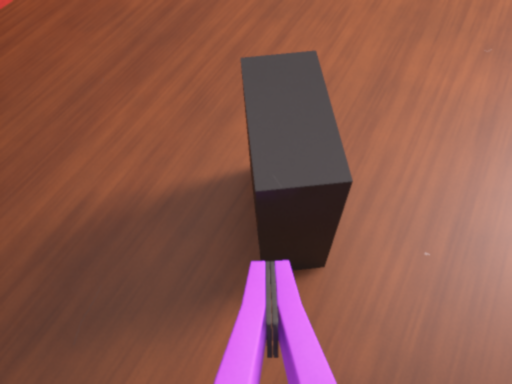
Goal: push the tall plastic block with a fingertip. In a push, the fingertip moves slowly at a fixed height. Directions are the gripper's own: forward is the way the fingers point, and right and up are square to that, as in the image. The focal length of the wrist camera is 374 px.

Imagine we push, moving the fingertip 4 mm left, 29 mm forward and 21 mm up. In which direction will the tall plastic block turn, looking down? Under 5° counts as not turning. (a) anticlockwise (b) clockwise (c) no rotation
b
